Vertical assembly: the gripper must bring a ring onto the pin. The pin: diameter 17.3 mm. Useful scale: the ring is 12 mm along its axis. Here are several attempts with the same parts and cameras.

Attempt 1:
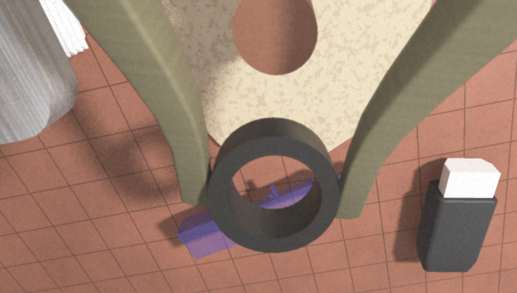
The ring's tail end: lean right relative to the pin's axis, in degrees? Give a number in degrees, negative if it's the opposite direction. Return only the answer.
3

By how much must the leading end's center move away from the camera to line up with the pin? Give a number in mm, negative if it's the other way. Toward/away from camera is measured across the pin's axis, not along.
-30.2
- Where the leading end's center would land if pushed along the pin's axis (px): (274, 164)

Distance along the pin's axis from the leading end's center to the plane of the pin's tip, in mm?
Unclear from nearly end-on: probably 0 to 11 mm. A look from the side would settle it.

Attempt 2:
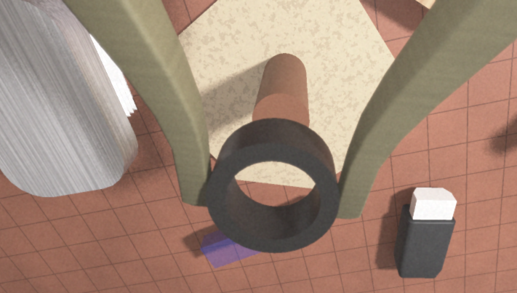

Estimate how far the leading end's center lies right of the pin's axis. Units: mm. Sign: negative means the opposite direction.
0.0

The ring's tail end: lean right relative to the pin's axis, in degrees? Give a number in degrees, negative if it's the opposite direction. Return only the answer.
0

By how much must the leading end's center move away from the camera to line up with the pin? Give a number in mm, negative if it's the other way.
0.0
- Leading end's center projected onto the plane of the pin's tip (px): (280, 121)
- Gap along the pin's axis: 29.9 mm

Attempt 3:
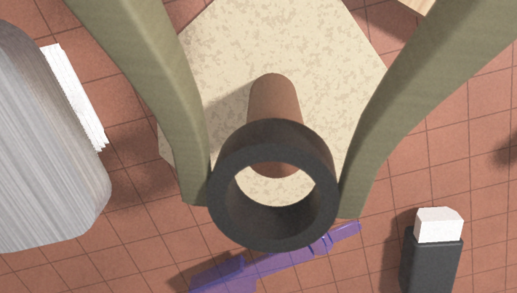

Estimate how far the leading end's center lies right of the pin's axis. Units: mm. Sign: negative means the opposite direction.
-0.4

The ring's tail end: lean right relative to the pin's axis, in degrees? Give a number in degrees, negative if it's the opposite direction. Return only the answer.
-4

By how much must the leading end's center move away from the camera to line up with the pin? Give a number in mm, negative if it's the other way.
0.0
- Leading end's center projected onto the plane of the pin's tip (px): (274, 149)
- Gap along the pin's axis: 12.7 mm

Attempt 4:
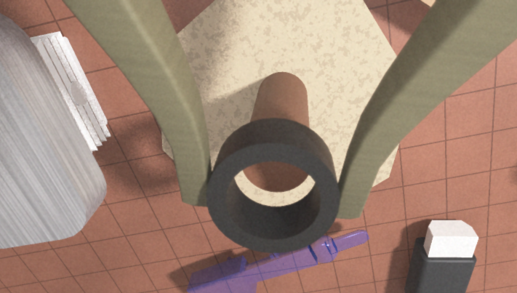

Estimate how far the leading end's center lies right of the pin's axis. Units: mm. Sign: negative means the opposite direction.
0.0

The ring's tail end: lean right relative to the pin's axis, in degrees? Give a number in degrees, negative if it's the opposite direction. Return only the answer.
1

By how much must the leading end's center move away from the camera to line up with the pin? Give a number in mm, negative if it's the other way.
0.0
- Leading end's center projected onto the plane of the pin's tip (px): (276, 162)
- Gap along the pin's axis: 4.6 mm
